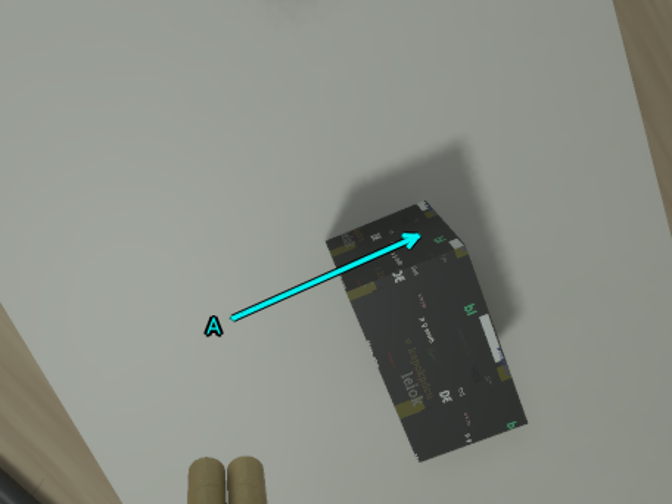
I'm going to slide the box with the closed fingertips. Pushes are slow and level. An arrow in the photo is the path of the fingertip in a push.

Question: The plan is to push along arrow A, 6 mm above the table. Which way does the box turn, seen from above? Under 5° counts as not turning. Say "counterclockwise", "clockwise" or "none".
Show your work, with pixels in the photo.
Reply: The push goes from [233, 318] to [417, 236].
In the photo, it goes mostly right.
The center of mass is at [421, 328]. Projected to the push's height, it's at [409, 306].
The push's line passes above the center of mass.
Pushing right, above the center of mass, turns it clockwise.
Answer: clockwise
